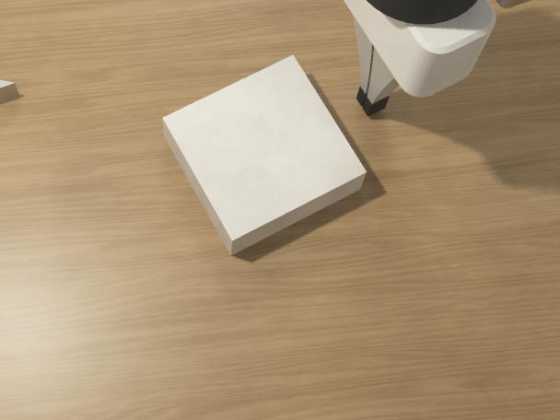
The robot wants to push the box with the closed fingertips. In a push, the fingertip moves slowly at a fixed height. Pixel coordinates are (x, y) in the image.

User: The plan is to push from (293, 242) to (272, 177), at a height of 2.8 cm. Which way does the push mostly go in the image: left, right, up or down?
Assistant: up

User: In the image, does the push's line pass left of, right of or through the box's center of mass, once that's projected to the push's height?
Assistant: Through it

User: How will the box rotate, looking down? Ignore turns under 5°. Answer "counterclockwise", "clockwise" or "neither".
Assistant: neither
